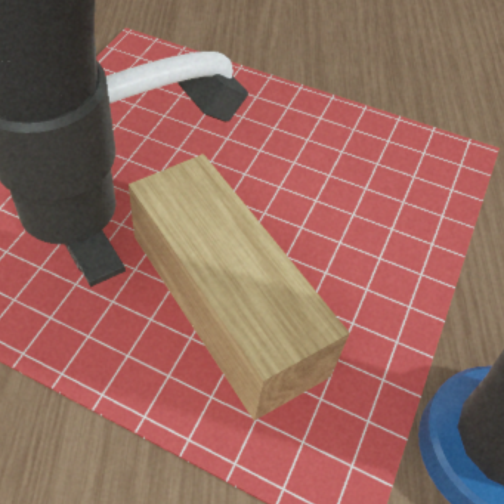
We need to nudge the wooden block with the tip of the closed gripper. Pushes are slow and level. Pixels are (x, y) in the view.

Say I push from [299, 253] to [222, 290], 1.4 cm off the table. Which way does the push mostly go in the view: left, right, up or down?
left

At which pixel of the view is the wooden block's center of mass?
[227, 278]

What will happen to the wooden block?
It slides along with almost no turn.
